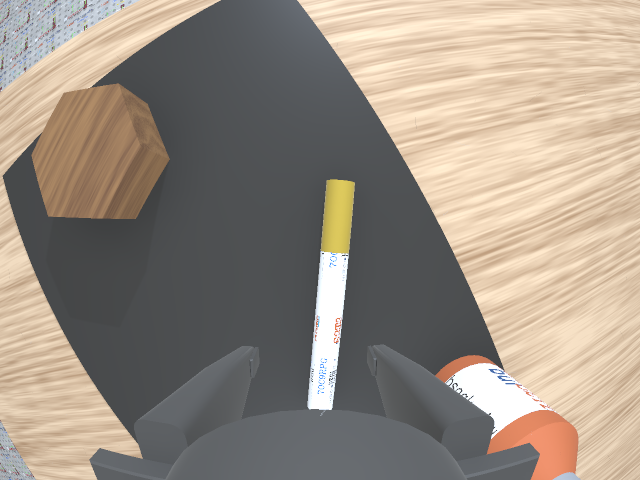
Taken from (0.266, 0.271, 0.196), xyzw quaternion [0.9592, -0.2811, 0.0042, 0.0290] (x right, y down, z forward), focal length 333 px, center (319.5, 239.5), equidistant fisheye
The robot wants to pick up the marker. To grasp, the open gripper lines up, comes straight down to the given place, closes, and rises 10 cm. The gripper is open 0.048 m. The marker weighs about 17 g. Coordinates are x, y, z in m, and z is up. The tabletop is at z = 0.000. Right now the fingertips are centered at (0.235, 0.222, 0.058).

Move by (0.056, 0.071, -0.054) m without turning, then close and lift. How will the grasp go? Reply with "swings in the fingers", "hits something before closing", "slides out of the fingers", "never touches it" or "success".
never touches it

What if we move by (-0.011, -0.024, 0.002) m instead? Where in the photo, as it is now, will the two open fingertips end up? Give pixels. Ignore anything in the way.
(269, 406) and (373, 404)

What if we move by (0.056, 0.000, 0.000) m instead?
(366, 289) and (468, 285)

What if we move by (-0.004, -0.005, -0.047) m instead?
(271, 334) and (353, 333)
